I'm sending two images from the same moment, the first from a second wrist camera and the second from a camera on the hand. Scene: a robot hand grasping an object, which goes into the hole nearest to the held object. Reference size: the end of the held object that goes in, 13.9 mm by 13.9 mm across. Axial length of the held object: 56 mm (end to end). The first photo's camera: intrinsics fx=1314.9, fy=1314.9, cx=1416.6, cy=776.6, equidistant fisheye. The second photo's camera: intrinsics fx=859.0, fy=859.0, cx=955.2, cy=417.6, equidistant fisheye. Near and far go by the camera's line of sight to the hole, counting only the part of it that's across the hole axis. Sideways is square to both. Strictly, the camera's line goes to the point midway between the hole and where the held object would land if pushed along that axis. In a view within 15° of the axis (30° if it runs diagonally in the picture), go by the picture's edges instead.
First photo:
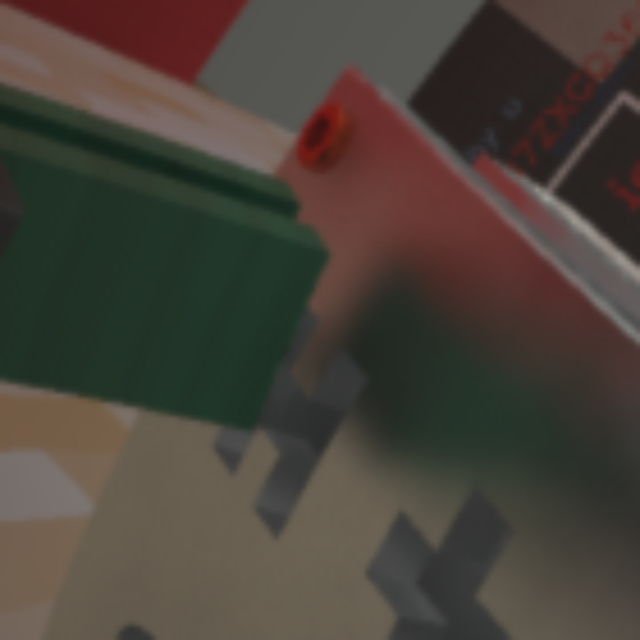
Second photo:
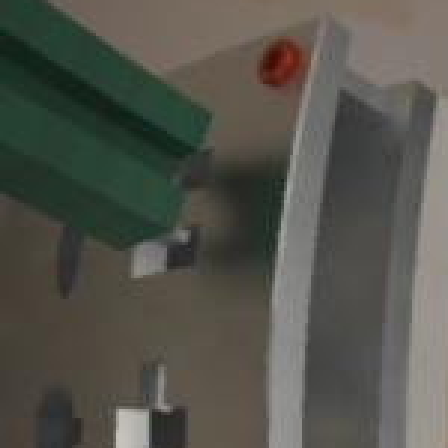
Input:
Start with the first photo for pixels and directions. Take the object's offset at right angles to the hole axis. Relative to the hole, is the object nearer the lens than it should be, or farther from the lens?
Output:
Nearer
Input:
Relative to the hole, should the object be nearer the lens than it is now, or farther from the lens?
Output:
Farther
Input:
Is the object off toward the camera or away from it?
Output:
toward
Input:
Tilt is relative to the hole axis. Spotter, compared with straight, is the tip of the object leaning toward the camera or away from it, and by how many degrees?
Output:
Toward the camera, 12.1°
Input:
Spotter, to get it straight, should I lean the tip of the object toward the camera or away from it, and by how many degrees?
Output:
Away from the camera, 12.1°
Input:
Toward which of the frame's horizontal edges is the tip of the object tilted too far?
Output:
Toward the top edge
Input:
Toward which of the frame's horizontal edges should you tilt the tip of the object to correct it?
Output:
Toward the bottom edge
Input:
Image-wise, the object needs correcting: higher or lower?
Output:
Lower
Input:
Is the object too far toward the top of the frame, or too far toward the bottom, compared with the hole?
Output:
Too far toward the top
